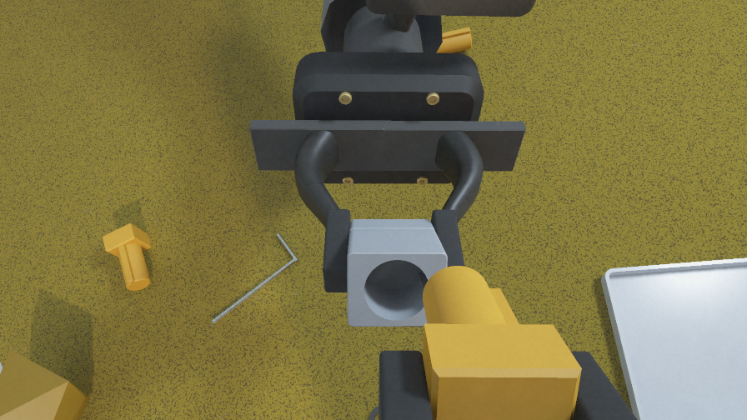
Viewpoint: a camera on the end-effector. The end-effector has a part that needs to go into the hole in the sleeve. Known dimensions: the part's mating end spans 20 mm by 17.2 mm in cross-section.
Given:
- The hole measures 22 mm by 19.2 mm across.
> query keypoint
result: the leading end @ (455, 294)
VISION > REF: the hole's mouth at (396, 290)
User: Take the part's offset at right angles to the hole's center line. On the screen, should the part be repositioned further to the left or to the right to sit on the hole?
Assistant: It should be repositioned further to the left.

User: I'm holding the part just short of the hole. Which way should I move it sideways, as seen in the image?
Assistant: Left.

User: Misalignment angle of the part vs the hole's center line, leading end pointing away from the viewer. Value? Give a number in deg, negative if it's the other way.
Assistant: -3.5

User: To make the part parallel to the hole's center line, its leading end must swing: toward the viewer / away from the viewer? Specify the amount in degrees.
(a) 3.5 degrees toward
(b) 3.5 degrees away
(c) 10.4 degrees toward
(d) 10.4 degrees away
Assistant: b

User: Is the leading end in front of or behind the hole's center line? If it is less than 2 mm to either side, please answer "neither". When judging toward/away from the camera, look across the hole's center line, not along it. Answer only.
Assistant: neither

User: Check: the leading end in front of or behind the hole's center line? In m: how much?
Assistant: 0.0013 m in front

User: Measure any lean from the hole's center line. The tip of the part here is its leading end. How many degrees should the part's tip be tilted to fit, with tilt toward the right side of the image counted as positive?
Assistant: -2.0°

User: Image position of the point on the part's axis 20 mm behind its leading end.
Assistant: (469, 337)

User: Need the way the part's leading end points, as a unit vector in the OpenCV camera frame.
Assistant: [0.00, -0.32, 0.95]

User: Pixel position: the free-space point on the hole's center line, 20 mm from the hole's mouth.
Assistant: (402, 323)

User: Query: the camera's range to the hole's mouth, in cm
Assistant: 14.4 cm

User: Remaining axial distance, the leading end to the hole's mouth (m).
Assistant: 0.0149 m

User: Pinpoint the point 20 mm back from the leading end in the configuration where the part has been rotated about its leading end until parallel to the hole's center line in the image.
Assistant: (471, 332)

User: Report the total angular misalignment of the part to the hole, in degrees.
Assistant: 4.0
